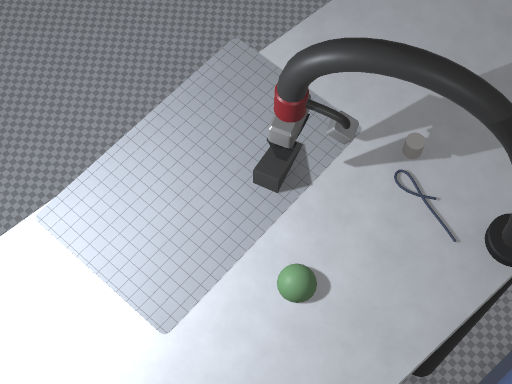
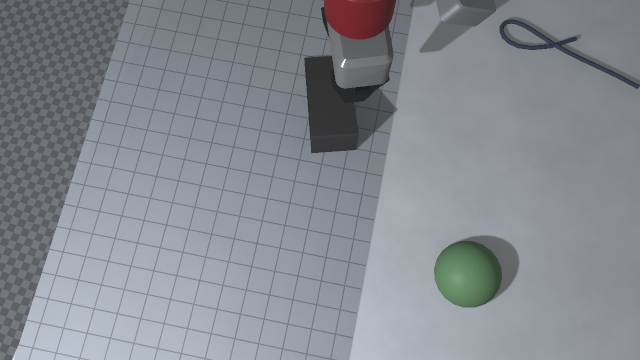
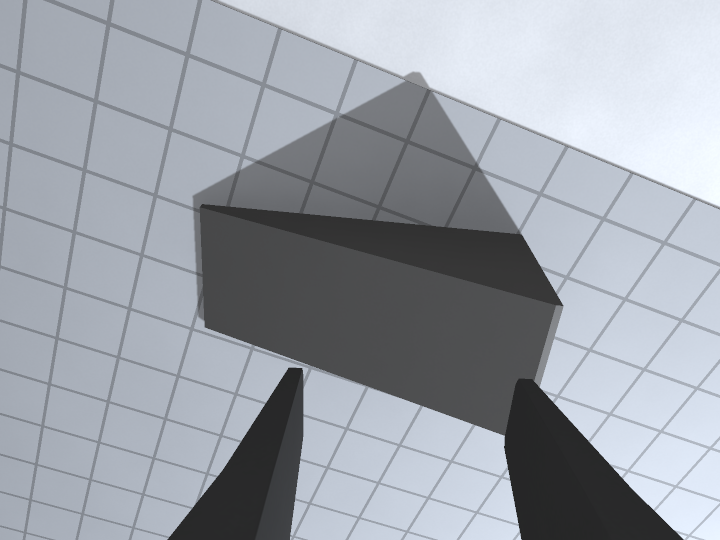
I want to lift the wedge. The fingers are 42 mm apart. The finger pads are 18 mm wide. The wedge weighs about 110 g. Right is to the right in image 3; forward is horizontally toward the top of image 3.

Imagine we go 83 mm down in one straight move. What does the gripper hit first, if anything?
The wedge
